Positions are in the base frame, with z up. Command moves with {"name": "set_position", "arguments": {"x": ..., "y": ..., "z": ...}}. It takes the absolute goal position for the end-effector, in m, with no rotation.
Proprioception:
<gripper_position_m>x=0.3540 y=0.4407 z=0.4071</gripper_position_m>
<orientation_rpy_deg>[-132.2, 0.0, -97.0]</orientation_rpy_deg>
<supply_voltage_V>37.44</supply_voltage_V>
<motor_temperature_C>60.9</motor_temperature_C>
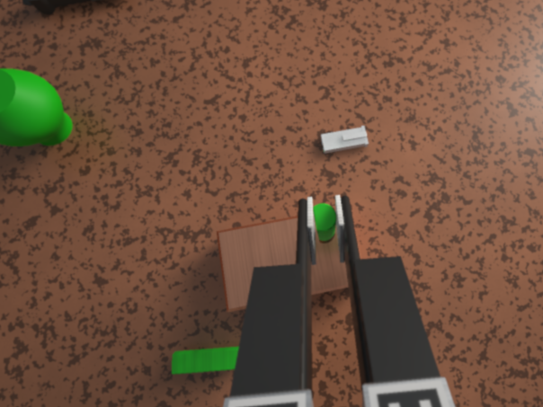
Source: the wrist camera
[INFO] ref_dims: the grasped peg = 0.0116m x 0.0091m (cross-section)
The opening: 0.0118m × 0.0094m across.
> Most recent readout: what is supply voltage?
37.44 V

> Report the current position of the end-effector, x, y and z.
x=0.3540 y=0.4407 z=0.4071
